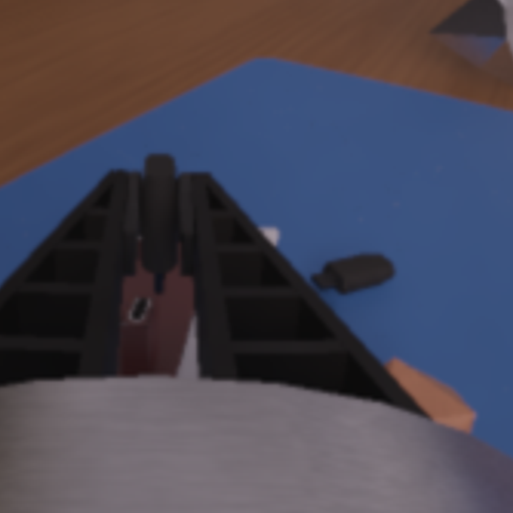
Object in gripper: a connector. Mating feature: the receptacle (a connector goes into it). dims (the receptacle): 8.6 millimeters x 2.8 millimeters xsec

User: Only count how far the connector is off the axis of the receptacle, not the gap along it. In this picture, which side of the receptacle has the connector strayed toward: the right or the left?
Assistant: It has strayed toward the right.
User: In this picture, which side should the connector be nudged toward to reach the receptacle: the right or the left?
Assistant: It should be nudged toward the left.
